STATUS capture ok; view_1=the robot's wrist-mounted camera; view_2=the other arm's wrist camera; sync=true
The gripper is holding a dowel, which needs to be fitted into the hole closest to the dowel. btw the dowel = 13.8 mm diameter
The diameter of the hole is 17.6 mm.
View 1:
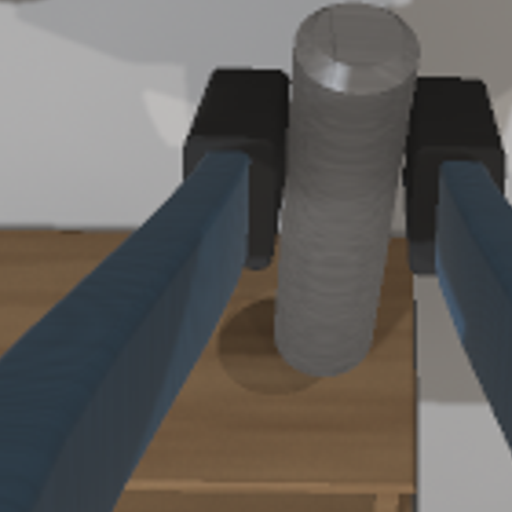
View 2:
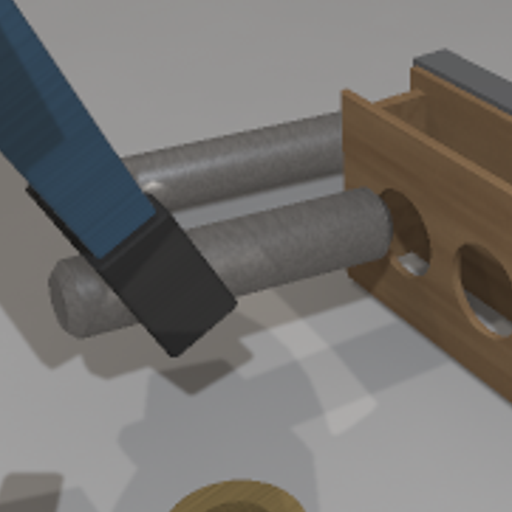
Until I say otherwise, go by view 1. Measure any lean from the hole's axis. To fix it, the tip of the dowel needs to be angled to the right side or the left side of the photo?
It needs to be angled to the right side.
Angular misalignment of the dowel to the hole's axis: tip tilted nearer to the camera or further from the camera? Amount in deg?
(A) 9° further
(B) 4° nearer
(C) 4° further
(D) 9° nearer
C
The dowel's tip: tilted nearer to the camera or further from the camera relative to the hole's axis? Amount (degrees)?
further, 4°
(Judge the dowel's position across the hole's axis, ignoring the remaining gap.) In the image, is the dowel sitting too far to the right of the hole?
Yes
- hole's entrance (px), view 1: (278, 340)
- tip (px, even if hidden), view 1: (322, 339)
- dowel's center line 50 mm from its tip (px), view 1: (350, 107)
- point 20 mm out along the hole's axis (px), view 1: (273, 251)
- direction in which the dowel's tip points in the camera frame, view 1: [-0.11, 0.72, 0.69]
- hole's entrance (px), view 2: (401, 234)
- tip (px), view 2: (379, 220)
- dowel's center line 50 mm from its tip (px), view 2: (126, 285)
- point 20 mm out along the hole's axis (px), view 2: (310, 269)
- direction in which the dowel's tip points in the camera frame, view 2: [0.88, -0.24, 0.42]
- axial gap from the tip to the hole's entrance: 0.6 mm
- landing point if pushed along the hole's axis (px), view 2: (382, 219)
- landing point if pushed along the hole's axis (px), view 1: (322, 342)
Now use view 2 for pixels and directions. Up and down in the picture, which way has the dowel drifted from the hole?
Up
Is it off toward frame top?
Yes
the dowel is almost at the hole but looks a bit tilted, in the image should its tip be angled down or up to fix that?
its tip should be angled up.
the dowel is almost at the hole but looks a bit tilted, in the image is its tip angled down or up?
its tip is angled down.
